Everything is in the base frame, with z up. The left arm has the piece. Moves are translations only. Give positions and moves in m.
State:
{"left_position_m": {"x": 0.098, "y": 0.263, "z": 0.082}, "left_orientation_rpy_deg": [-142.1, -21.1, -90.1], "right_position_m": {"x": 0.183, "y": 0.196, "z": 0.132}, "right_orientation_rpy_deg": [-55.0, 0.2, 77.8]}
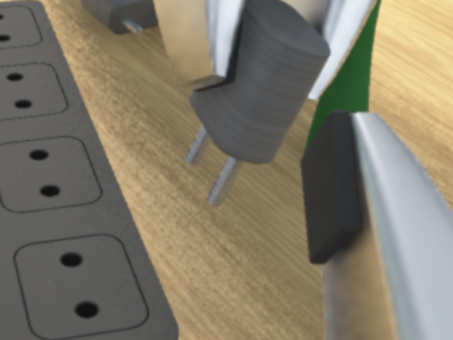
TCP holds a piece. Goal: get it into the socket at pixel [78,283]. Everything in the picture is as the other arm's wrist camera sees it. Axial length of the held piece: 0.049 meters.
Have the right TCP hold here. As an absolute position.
{"x": 0.183, "y": 0.196, "z": 0.132}
